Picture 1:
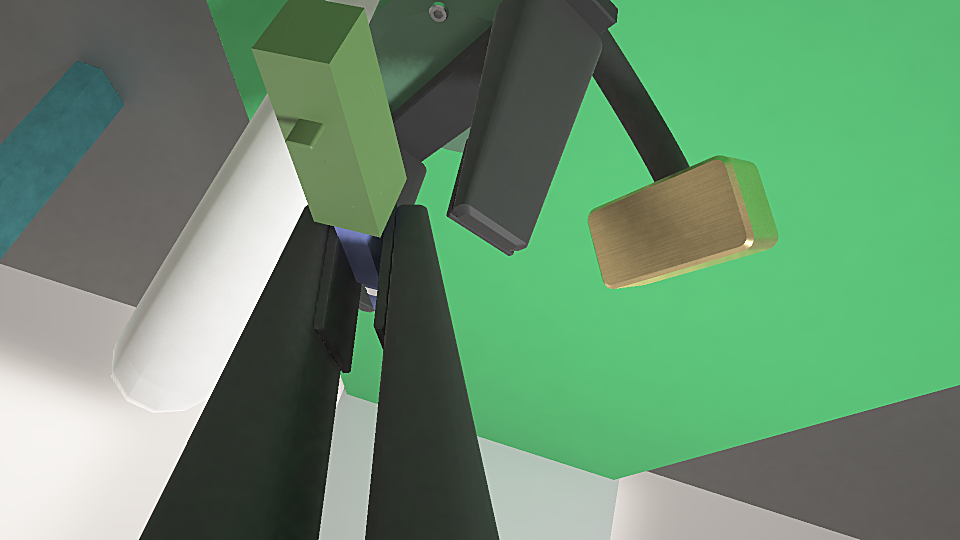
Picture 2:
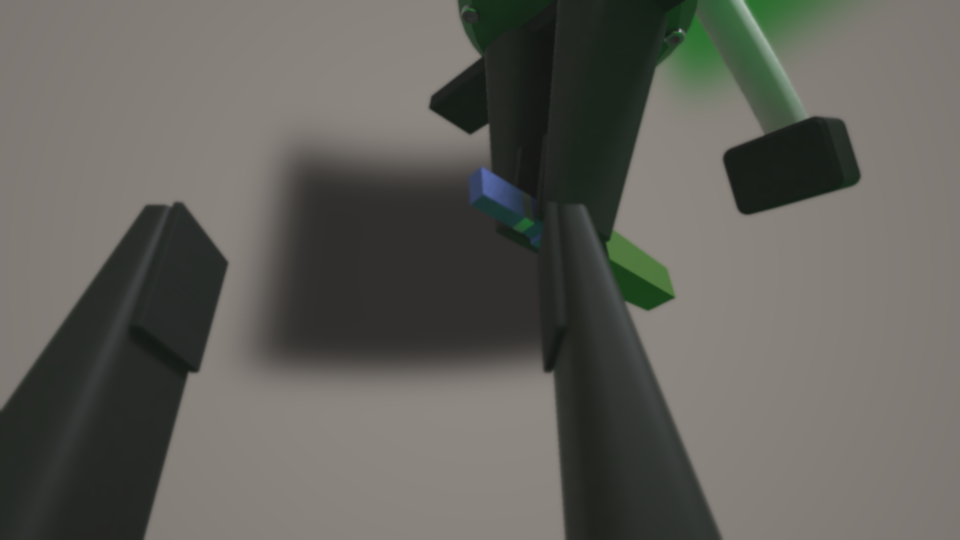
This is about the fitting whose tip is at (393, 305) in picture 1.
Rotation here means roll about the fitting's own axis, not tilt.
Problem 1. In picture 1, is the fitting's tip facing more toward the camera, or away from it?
Away
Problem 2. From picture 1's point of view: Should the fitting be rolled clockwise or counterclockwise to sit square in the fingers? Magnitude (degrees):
Counterclockwise, 16°
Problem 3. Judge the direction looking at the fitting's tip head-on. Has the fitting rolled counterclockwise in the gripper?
Yes
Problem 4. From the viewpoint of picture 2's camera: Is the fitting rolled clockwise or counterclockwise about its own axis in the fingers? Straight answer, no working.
Counterclockwise
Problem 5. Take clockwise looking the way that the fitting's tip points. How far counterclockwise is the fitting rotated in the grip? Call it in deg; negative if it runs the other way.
-16
